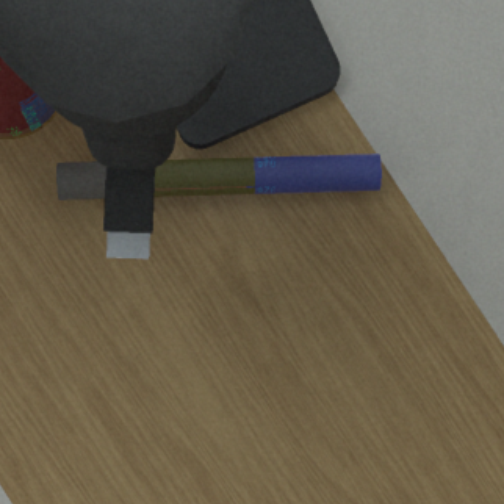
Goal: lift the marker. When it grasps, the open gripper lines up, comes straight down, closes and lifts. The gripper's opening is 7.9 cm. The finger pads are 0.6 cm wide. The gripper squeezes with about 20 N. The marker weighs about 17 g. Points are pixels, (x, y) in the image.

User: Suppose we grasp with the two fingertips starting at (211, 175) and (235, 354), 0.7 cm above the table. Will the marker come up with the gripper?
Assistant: No.
